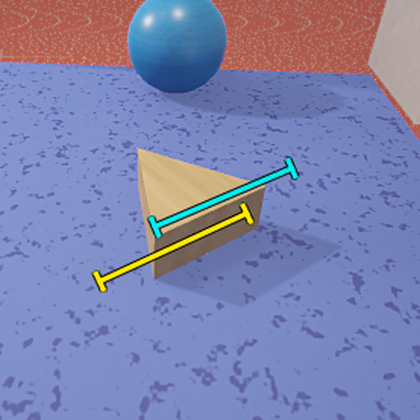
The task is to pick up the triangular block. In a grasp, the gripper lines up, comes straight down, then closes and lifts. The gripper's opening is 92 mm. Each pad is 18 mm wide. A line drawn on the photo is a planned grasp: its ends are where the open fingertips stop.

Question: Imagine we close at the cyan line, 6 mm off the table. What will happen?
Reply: A finger hits the triangular block on the way in.
